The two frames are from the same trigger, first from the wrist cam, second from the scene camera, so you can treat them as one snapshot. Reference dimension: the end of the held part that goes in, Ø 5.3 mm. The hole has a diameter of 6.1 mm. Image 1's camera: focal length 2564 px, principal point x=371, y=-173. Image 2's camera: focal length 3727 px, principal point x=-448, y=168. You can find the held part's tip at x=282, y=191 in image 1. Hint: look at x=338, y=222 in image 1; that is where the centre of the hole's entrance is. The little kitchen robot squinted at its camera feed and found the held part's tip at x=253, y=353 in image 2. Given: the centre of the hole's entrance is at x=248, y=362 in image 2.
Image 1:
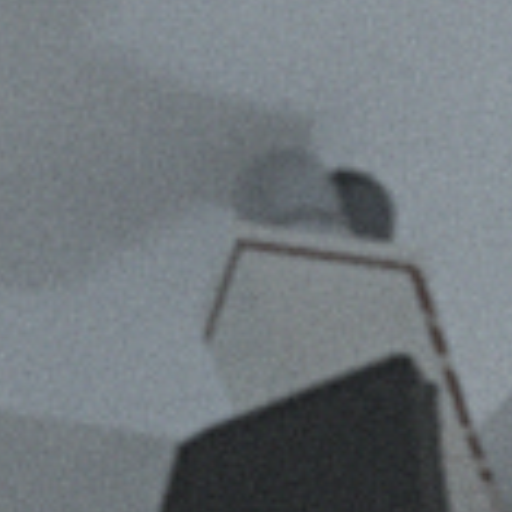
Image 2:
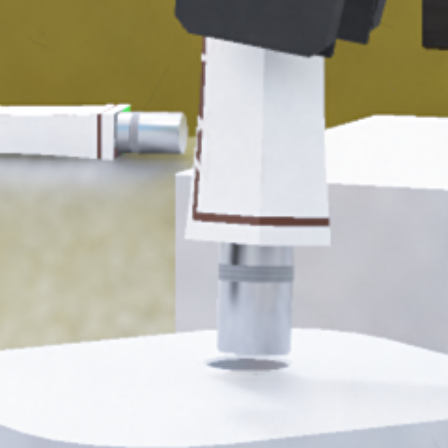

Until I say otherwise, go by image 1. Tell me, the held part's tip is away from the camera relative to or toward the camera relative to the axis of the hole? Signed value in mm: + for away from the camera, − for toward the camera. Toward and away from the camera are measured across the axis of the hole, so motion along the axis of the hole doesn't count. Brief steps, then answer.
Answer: Image 1: tip at x=282, y=191, hole at x=338, y=222
Image 2: tip at x=253, y=353, hole at x=248, y=362
Let g be the gap along the axis, d the offset away from image 1's camera, and s the offset to the right in image 1
s ≈ -2.3 mm
In image 1 it looks -2.4 mm out along the axis: 0.51 g + 0.86 d + 0.01 s = -2.4
In image 2 it looks 0.7 mm out along the axis: 0.98 g + 0.16 d + 0.08 s = 0.7
Solving: g = 1.5 mm, d = -3.7 mm
Final answer: -3.7
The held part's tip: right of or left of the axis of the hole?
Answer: left
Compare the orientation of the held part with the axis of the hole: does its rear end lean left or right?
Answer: right
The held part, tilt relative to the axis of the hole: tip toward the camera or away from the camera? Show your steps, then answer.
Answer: Tip at x=282, y=191
10 mm back along its center line: x=320, y=309
If it were straight, that would be at x=308, y=292
The difference has a component of 20.7 px away from the camera
At about 17.98 px/mm, that's 20.7 / 17.98 = 1.2 mm
Its rear end leans asin(1.2 / 10) = 7° that way, so its tip points toward the camera
Final answer: toward
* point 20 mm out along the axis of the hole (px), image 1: x=402, y=440
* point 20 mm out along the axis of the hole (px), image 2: x=248, y=93
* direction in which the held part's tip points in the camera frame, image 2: [-0.03, 1.00, 0.02]
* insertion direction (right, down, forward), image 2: [0.02, 0.99, 0.13]
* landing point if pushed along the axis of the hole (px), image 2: x=253, y=373
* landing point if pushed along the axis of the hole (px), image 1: x=278, y=177
